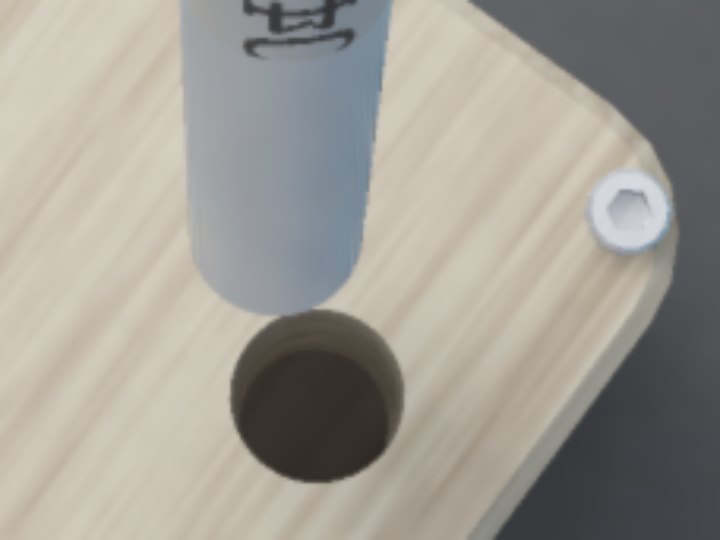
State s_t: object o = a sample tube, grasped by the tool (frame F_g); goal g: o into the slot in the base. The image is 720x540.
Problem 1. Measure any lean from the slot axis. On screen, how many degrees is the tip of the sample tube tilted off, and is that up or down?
14°, down

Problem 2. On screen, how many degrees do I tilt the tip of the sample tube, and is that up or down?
14°, up

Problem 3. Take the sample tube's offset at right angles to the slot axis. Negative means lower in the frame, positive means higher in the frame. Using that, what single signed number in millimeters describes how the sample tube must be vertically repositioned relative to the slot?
-7.7 mm

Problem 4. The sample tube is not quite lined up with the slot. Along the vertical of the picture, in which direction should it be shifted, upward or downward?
Downward

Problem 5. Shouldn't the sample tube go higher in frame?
No

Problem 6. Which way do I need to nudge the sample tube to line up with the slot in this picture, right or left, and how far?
Right, 2.6 mm

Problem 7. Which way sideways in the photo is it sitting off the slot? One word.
left
